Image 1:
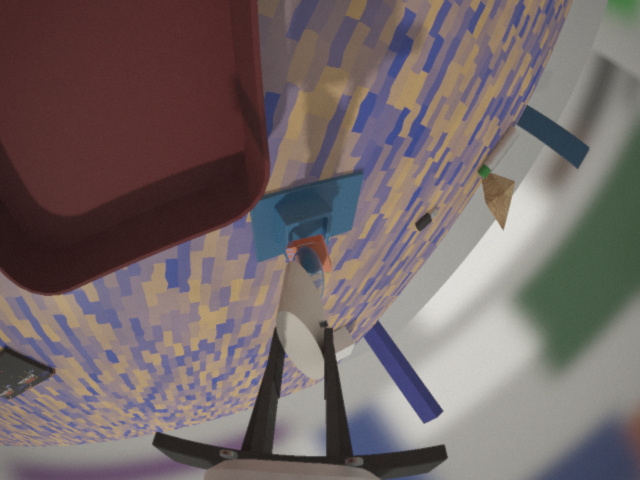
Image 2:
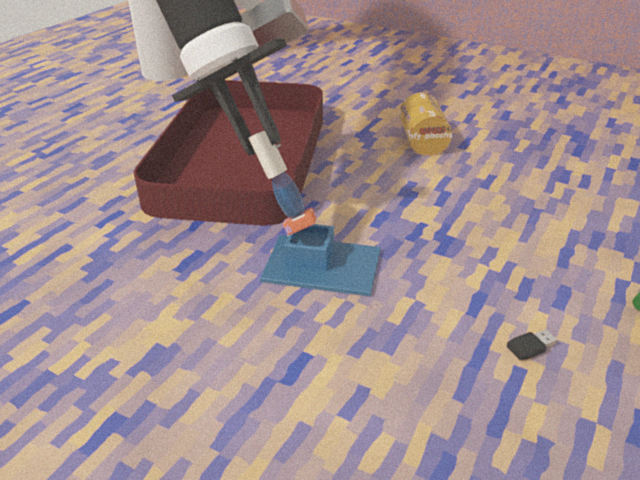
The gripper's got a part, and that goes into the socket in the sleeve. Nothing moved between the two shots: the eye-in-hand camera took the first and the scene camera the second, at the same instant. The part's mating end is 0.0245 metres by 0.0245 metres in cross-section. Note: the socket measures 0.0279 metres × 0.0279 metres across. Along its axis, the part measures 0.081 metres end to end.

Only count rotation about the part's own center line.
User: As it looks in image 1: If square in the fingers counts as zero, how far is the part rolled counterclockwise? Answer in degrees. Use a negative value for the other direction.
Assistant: 15
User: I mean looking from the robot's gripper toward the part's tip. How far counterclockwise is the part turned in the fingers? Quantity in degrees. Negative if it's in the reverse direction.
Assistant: 15
